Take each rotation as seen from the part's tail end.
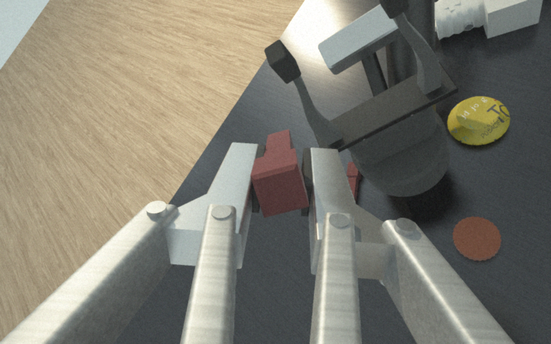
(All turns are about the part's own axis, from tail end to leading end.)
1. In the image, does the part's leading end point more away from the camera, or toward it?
Away
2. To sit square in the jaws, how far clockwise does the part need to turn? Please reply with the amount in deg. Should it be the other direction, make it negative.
+19
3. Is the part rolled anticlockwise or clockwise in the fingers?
Anticlockwise
